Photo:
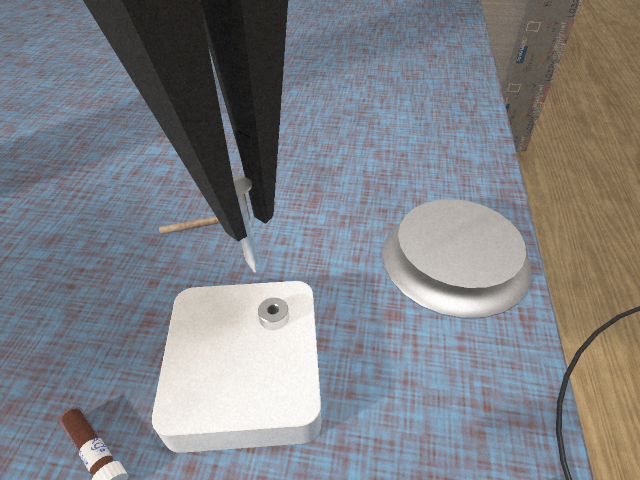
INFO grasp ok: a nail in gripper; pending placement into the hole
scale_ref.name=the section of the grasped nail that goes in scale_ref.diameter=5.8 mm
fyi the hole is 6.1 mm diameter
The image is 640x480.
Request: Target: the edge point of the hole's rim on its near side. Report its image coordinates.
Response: x=273, y=313

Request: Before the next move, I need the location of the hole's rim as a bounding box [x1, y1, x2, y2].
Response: [267, 304, 278, 313]

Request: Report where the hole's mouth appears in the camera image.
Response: x=272, y=309

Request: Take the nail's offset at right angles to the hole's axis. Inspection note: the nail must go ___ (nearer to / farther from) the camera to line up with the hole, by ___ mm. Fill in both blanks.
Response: Farther from, 6 mm

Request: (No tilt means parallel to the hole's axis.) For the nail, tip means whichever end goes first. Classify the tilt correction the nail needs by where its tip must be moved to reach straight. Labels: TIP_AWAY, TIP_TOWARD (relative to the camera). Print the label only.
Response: TIP_AWAY

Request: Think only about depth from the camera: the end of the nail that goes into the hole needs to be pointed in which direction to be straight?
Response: Away from the camera

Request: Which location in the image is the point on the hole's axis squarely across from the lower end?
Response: x=265, y=260

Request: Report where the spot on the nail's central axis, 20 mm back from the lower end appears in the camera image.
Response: x=247, y=238

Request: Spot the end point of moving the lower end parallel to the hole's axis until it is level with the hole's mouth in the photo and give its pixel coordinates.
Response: x=263, y=320

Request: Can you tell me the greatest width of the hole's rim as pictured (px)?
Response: 12 px

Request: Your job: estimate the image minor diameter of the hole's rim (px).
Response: 9 px

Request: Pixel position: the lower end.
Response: x=254, y=272

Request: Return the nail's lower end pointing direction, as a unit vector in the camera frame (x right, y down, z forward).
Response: [0.06, 0.75, 0.66]
